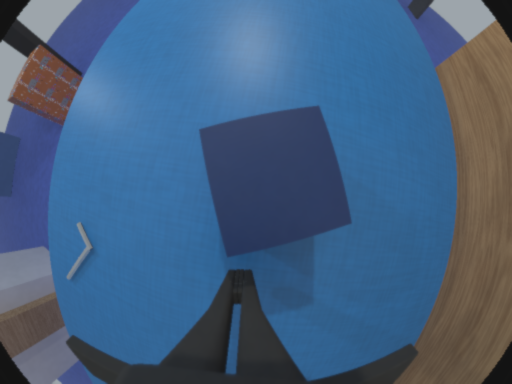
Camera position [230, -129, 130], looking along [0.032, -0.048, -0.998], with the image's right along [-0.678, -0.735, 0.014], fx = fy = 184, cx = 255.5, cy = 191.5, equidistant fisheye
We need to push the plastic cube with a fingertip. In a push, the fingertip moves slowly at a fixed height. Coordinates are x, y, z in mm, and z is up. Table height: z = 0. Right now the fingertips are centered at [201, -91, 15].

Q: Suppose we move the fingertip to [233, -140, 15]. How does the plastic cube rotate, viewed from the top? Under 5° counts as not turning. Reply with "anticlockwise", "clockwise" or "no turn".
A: clockwise

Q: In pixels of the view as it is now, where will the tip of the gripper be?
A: [263, 187]
